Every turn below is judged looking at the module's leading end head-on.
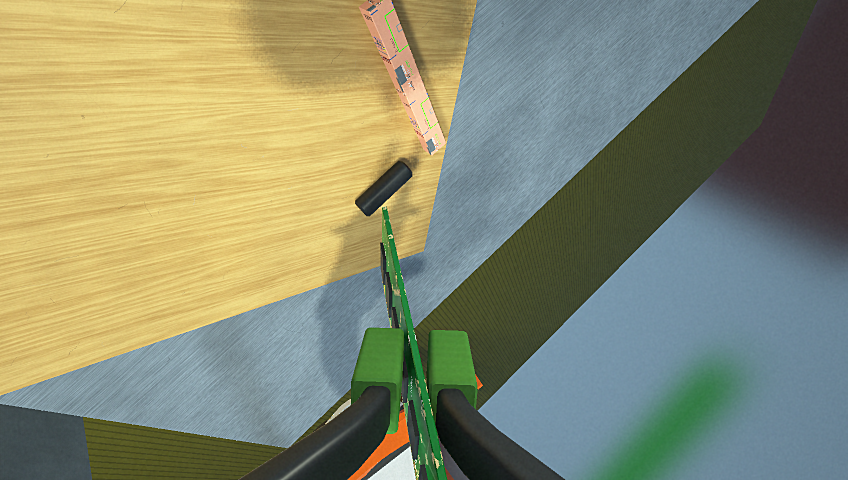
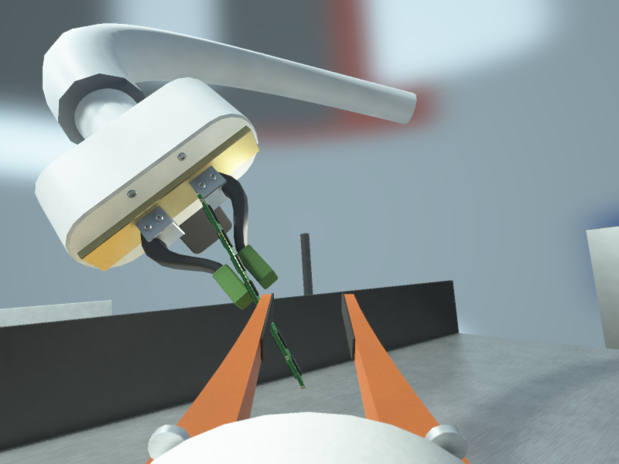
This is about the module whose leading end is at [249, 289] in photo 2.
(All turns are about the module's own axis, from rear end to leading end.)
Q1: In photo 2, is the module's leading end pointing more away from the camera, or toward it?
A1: Toward
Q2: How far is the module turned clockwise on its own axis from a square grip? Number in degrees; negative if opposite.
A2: 12
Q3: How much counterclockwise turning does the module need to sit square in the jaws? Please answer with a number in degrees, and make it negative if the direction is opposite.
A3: 12
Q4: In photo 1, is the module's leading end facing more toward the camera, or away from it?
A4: Away
